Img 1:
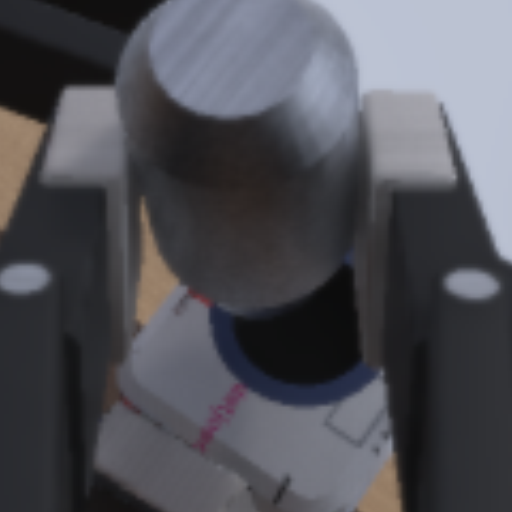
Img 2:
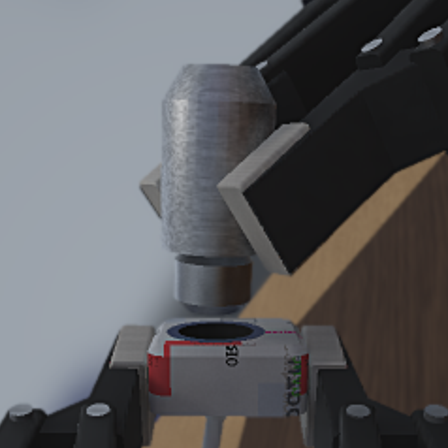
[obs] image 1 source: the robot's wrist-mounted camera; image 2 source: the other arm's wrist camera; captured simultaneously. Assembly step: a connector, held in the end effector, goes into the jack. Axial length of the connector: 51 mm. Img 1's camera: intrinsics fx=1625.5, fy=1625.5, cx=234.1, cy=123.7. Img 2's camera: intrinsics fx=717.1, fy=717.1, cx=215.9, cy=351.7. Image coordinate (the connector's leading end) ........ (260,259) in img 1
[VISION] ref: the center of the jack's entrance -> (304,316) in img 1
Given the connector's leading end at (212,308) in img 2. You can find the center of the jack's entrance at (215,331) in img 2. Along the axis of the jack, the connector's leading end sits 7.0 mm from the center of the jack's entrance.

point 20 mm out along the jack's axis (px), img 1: (310,252)
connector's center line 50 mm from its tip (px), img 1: (232,52)
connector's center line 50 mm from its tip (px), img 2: (220,74)
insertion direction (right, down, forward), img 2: [0.00, 0.97, 0.25]
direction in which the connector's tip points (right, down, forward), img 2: [-0.04, 0.95, 0.30]
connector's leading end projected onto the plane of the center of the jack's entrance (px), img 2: (212,338)
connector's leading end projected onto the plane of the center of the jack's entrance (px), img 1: (260,280)

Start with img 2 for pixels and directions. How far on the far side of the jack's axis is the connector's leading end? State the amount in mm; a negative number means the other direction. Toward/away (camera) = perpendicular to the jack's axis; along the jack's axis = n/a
-7.2

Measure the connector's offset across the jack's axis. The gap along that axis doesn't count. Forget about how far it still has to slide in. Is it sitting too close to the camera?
Yes

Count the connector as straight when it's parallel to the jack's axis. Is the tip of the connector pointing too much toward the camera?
No

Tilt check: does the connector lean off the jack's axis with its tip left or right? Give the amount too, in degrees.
left, 2°
